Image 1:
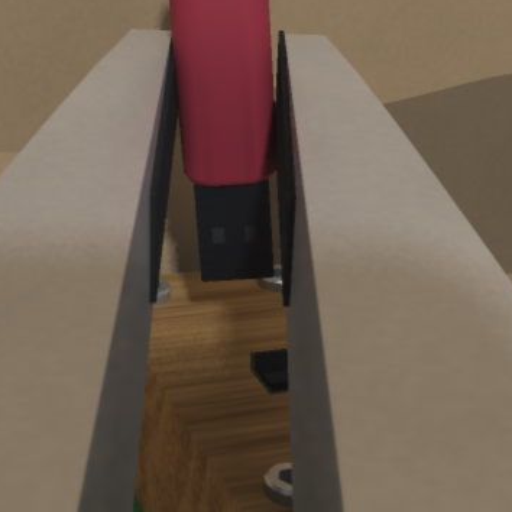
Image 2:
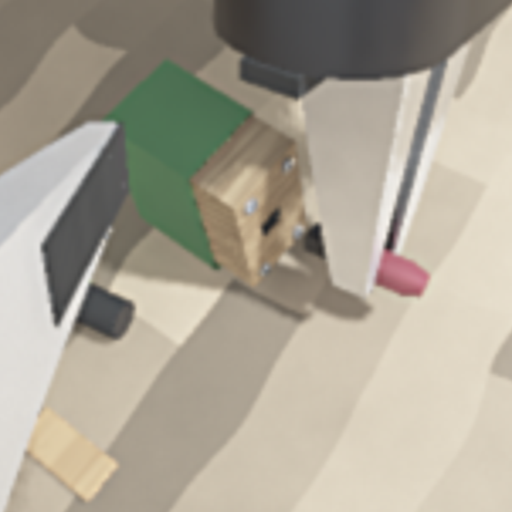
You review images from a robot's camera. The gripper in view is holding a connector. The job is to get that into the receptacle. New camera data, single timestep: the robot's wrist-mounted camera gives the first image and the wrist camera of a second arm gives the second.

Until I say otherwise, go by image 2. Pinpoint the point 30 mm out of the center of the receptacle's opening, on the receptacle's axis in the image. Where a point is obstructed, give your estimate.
(349, 272)
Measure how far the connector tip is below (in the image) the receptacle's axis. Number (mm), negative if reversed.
-2.5
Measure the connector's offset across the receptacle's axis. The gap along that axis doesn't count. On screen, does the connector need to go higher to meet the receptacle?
No
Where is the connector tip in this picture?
(308, 236)
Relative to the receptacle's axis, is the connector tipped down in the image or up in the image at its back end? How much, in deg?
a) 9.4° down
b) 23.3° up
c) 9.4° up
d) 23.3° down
c
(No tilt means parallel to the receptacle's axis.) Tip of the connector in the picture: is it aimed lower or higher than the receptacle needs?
lower
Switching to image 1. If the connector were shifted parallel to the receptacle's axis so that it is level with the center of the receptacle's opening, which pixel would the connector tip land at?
(229, 346)
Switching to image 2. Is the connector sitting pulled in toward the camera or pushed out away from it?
Pushed out away from the camera, 7.7 mm.
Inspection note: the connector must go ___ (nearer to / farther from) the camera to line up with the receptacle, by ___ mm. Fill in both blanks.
Nearer to, 7.7 mm
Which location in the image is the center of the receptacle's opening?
(271, 222)
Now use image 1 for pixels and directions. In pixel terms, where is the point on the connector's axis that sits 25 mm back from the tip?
(223, 54)
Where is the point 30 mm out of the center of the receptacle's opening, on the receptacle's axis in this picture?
(323, 113)
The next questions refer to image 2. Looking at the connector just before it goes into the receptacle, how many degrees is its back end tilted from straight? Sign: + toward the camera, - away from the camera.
-3.4°
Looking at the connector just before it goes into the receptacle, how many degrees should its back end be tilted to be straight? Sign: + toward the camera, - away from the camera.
+3.4°
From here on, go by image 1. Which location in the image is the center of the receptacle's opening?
(292, 368)
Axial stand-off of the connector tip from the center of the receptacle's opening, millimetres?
10.2 mm
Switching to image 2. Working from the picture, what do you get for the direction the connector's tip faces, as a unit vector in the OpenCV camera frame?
[-0.91, -0.36, 0.22]
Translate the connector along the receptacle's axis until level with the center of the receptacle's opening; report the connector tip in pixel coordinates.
(283, 220)
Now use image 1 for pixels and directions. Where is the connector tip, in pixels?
(237, 264)
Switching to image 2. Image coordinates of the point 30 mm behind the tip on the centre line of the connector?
(395, 273)
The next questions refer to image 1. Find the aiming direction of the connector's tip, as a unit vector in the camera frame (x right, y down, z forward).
[0.06, 0.94, 0.34]
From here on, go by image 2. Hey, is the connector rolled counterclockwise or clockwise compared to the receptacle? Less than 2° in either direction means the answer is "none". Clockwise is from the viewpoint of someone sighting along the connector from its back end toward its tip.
clockwise
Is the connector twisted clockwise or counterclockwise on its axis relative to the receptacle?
clockwise
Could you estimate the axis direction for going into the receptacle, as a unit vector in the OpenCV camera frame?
[-0.82, -0.49, 0.30]
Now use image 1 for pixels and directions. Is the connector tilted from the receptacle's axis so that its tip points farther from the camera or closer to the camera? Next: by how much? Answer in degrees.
farther, 4.8°
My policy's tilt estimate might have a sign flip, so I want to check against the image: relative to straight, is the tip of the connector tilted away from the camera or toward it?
The tip is tilted away from the camera.
